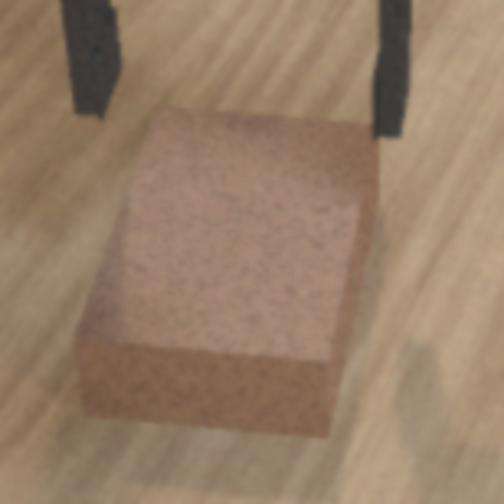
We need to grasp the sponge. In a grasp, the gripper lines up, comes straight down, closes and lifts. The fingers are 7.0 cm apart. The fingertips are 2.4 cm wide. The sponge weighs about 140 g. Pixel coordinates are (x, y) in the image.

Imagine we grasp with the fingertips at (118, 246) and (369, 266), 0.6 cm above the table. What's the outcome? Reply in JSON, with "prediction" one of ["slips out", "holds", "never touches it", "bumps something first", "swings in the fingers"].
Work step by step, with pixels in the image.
Way in: clear.
The fingers overlap it by 2.1 cm from their tips.
Width at the pads: 6.2 cm
Once gripped, the pads press on it head-on.
Weight: about 140 g
Center of mass: (238, 263), 1.2 cm horizontally from the middle of where it's gripped
The pads can hold that.
Answer: {"prediction": "holds"}
